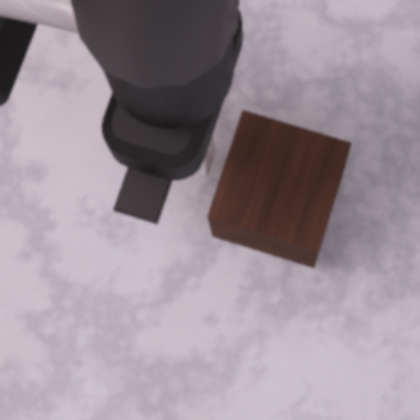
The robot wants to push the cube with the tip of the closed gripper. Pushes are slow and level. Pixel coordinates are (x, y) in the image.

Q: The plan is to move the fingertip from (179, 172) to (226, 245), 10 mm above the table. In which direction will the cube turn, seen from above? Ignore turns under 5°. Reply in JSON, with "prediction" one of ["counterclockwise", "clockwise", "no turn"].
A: {"prediction": "counterclockwise"}

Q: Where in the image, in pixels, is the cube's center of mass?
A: (279, 191)

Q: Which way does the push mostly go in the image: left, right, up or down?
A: down
